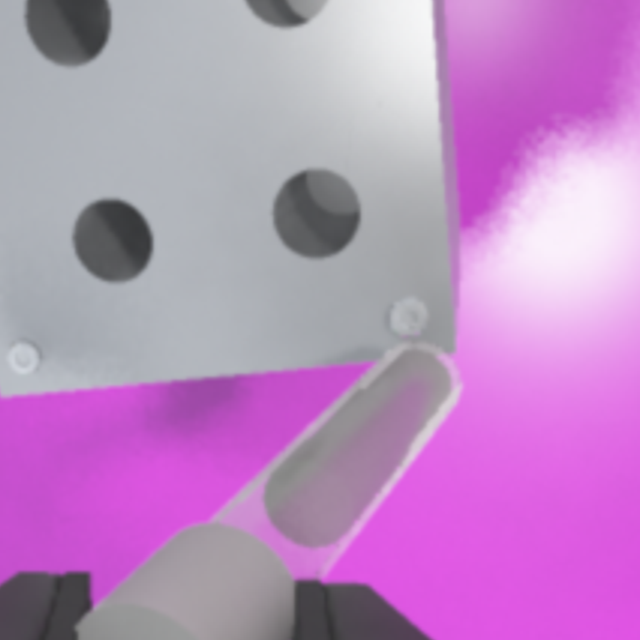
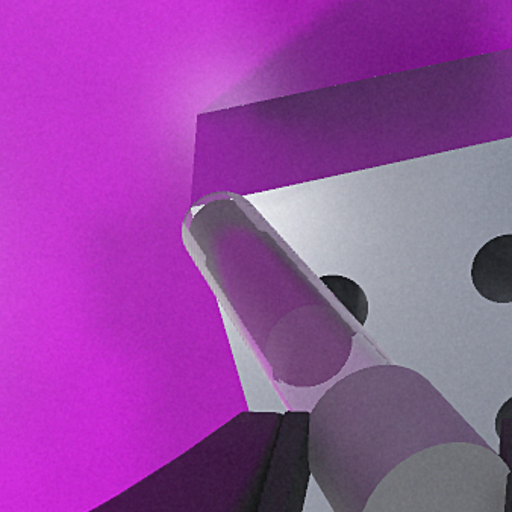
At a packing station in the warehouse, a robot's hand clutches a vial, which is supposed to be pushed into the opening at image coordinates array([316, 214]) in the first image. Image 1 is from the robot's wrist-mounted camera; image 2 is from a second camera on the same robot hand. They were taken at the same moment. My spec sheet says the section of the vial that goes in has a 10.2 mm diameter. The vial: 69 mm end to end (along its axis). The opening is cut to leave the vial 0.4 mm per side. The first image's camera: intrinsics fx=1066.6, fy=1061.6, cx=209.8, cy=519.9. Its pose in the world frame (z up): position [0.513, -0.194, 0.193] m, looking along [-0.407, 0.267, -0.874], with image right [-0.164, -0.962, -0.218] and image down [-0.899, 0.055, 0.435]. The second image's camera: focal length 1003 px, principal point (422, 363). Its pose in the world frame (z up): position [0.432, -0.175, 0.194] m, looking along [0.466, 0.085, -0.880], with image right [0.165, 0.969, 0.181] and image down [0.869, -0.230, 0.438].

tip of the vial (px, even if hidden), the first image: (420, 380)
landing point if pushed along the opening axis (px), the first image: (423, 353)
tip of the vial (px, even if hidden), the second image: (220, 228)
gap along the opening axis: 10.6 mm
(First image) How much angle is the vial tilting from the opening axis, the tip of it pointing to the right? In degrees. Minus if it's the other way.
13
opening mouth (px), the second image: (331, 309)
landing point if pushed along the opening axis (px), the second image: (220, 203)
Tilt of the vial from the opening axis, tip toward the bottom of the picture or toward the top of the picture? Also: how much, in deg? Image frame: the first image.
0 degrees
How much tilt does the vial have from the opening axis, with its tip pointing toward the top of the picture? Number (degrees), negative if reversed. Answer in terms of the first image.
0
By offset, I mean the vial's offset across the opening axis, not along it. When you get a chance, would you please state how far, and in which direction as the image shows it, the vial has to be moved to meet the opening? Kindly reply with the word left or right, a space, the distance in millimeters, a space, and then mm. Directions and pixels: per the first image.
left 14.6 mm
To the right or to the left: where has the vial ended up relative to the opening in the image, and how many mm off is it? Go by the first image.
To the right, 14.6 mm
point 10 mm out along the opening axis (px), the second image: (338, 337)
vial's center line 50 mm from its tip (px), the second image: (350, 400)
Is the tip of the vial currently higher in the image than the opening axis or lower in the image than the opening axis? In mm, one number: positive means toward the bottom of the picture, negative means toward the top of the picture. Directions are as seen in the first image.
17.0
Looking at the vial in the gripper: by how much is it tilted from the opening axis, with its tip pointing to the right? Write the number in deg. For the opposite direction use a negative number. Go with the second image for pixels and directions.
-13
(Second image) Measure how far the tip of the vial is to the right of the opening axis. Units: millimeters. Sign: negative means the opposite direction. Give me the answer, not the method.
-13.2
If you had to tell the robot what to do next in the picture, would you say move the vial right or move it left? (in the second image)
I'd say move it right.
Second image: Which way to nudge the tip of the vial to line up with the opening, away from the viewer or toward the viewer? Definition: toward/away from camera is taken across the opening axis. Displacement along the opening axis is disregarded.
away
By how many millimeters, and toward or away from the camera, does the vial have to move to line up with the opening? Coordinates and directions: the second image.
18.1 mm away from the camera.
